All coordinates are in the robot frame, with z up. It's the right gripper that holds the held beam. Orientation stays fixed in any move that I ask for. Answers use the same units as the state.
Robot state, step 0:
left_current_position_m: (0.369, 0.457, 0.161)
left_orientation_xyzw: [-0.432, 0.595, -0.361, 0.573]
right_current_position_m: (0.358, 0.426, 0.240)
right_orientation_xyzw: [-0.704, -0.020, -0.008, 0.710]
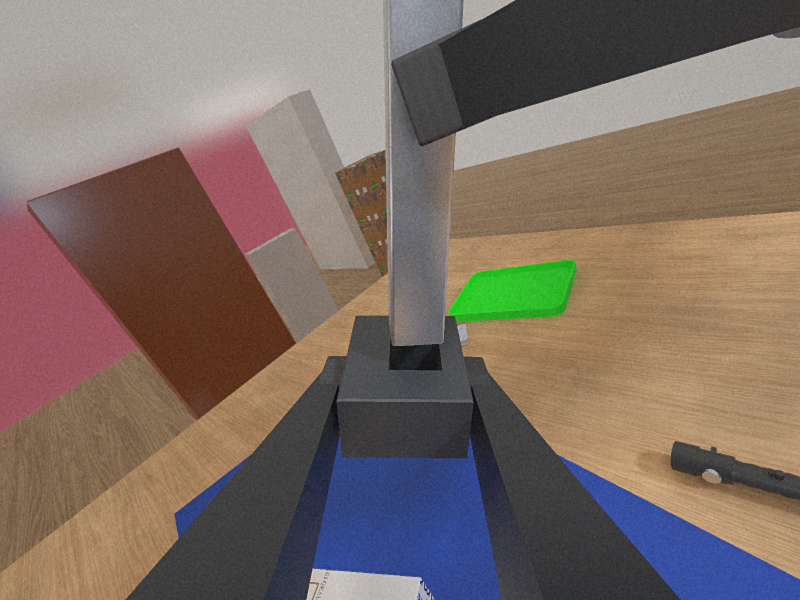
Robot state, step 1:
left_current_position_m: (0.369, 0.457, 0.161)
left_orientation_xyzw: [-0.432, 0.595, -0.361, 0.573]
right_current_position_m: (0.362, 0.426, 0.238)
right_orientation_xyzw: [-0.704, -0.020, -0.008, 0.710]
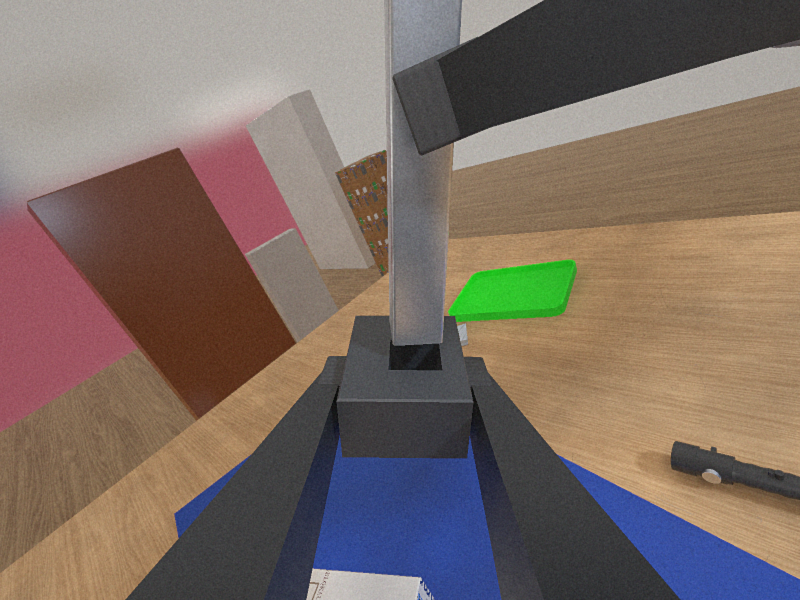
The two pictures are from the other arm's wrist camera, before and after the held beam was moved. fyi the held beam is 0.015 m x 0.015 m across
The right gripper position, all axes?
(0.362, 0.426, 0.238)
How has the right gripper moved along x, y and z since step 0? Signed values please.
(0.004, 0.000, -0.002)
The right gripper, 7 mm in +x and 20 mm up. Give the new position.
(0.369, 0.426, 0.258)
